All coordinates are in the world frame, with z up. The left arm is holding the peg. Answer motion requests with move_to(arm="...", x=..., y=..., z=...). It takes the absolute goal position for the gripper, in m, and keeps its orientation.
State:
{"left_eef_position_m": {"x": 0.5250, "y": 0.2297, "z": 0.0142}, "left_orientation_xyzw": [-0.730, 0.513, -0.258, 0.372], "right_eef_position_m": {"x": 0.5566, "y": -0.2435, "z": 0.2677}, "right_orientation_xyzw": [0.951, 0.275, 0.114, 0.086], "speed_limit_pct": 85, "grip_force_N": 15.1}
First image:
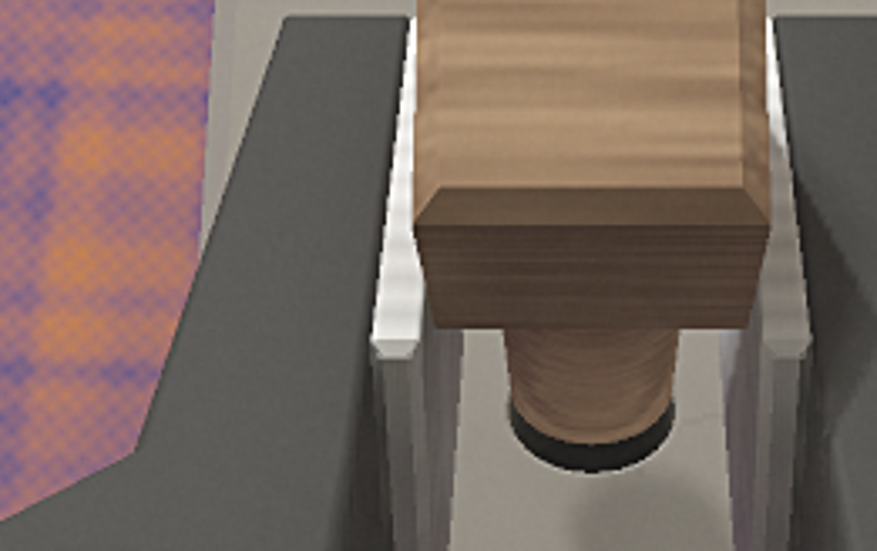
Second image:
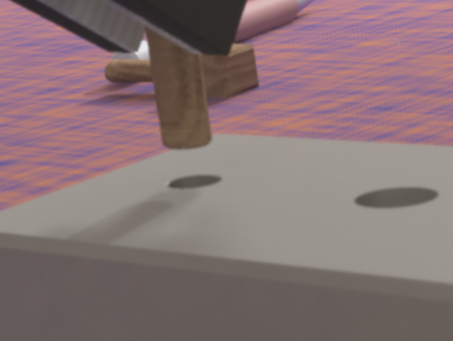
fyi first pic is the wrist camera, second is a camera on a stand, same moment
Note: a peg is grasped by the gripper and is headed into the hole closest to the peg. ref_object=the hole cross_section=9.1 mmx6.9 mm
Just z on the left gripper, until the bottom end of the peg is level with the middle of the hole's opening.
move_to(arm="left", x=0.5250, y=0.2297, z=0.0086)
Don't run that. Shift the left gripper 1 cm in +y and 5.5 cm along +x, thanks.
move_to(arm="left", x=0.5800, y=0.2397, z=0.0142)
